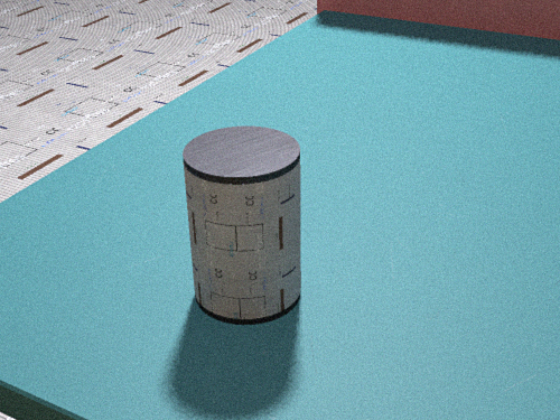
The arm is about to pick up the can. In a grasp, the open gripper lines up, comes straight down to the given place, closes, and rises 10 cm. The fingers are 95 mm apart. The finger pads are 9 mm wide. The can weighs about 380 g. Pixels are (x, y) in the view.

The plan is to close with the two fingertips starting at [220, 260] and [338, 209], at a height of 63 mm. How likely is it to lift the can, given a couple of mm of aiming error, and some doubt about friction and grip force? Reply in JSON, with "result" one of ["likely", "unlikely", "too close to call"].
{"result": "unlikely"}
